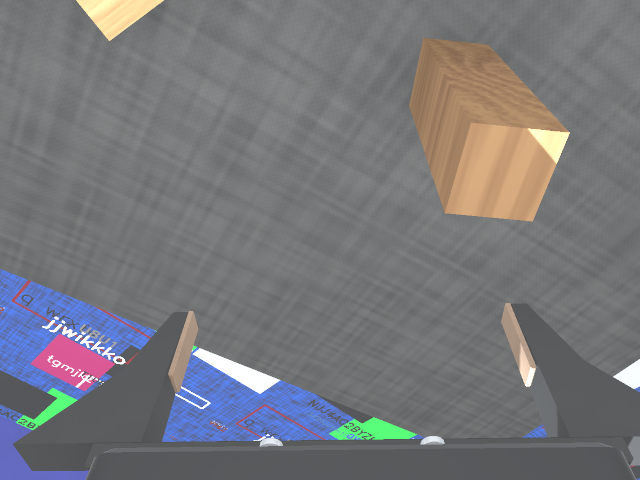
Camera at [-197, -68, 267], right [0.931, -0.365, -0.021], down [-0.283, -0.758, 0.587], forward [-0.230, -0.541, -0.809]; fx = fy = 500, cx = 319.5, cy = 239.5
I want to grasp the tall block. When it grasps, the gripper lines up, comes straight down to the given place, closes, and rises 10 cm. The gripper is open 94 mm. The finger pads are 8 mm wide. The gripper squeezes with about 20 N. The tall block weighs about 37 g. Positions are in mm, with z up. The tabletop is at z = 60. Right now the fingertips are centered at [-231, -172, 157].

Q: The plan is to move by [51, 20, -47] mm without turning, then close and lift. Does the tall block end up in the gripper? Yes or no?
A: Yes
